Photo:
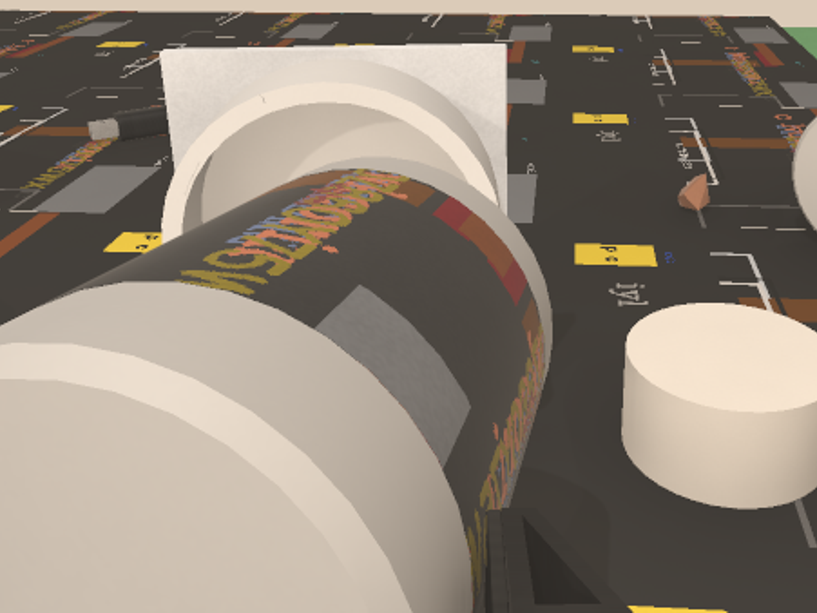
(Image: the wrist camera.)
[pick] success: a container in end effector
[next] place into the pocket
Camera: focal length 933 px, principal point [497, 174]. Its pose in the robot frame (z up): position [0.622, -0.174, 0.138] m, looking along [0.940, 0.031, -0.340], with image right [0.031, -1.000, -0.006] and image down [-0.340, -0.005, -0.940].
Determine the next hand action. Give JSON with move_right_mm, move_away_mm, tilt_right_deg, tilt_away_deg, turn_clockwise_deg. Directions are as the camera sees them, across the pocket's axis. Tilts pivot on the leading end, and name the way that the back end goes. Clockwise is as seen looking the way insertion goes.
{"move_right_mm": -12.3, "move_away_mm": 7.6, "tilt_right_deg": 14, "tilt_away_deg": 6, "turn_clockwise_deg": 0}
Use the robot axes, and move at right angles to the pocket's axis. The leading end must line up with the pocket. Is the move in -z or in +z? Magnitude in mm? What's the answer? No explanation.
-z, 5 mm
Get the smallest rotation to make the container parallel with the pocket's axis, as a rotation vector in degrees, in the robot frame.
[1, -9, 12]
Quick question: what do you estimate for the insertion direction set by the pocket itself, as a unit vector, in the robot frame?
[1.00, 0.08, 0.00]
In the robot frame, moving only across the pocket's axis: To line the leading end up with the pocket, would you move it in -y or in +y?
+y
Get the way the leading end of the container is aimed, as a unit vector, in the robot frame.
[0.98, -0.13, -0.16]
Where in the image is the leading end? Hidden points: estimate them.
[388, 319]
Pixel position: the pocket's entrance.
[334, 247]
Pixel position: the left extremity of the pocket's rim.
[183, 219]
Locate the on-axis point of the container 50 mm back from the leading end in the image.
[269, 462]
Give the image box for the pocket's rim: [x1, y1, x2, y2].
[182, 103, 483, 376]
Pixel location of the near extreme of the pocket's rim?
[361, 105]
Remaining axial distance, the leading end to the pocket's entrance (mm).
40 mm
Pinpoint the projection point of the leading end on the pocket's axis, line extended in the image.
[308, 345]
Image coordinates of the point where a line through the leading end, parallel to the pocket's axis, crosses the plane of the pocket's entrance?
[399, 225]
